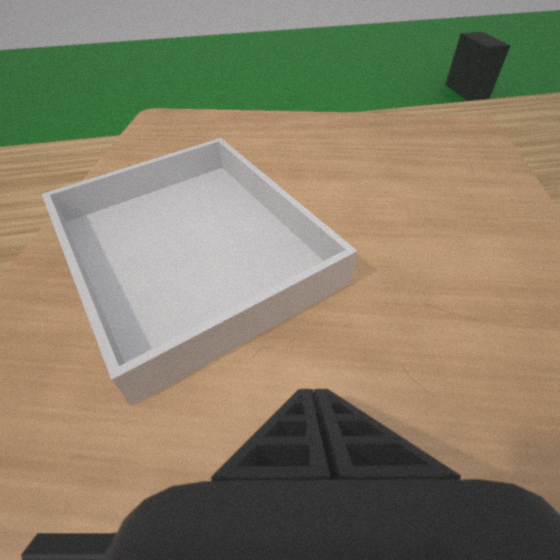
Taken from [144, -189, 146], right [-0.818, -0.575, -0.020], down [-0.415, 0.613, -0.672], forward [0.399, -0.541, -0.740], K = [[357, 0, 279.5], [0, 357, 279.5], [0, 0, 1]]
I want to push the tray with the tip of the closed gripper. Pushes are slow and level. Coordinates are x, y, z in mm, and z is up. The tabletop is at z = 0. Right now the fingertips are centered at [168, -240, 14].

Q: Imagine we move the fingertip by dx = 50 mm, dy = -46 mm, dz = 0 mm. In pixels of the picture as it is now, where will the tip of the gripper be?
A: [275, 277]

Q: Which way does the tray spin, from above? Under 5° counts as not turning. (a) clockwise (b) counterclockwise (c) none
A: b
